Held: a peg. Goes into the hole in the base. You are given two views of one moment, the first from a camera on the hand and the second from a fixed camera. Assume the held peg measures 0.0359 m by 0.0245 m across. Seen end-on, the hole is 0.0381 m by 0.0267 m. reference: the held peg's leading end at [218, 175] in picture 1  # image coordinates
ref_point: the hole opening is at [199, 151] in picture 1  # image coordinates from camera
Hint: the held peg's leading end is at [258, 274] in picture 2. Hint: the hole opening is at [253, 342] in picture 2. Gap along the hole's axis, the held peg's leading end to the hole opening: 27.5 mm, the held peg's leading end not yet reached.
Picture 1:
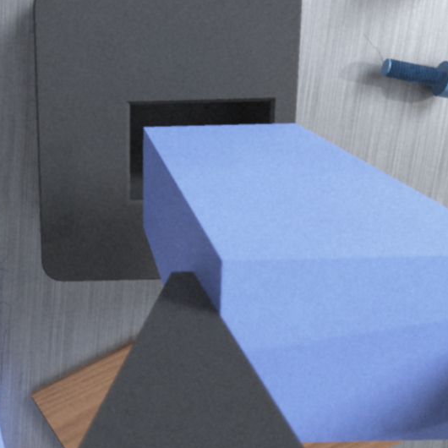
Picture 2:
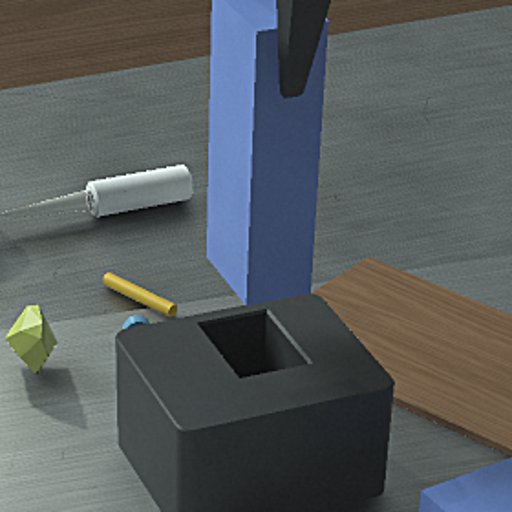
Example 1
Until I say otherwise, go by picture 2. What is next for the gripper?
It's lined up and straight, so slide it straight in.
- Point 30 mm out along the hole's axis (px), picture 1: [221, 175]
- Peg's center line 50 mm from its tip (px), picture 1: [270, 238]
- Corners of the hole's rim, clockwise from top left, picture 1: [130, 105], [271, 101], [267, 197], [130, 200]
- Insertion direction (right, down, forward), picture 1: [0.01, -0.26, 0.97]
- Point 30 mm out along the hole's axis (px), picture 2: [256, 268]
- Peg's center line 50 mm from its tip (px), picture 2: [263, 141]
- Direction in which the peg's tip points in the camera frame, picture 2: [-0.03, 0.74, 0.67]
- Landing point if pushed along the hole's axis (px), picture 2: [255, 342]
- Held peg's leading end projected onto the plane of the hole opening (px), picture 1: [198, 153]
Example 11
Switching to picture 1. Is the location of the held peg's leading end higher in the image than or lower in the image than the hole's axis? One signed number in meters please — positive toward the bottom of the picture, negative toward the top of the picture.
0.0005
